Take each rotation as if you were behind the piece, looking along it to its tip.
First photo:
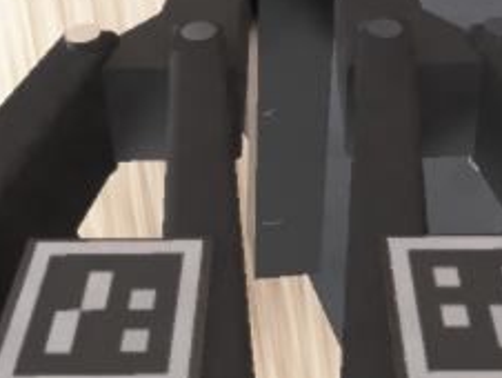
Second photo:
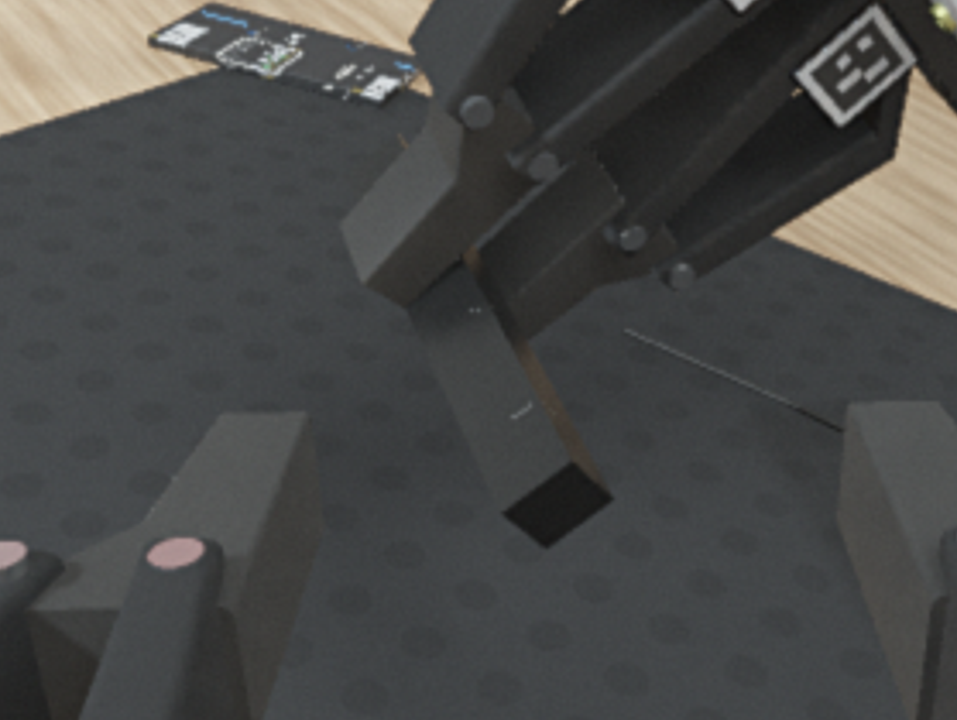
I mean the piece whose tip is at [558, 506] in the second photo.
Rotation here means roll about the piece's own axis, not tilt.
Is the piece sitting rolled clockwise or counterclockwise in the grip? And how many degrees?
counterclockwise, 9°
